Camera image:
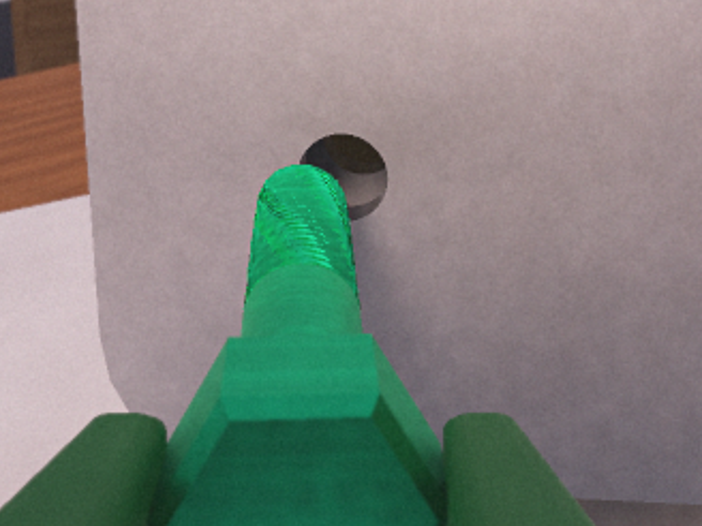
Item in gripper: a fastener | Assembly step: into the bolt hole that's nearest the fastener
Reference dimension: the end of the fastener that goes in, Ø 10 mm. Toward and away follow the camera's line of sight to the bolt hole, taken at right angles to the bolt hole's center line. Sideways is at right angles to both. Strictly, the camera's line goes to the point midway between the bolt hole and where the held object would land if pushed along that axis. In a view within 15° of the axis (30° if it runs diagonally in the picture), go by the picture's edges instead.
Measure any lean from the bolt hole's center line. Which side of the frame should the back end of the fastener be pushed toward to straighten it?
Left
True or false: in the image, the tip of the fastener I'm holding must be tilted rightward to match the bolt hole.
True
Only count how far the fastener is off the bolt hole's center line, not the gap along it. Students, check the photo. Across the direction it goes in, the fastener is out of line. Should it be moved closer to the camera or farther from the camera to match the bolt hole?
Closer
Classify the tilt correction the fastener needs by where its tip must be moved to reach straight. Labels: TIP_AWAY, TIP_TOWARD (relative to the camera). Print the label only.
TIP_TOWARD
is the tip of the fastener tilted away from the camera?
yes
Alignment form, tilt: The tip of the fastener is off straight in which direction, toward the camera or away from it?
The tip is off straight by 4.5° away from the camera.
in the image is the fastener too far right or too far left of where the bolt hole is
too far left
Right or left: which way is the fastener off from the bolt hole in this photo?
It's off to the left.
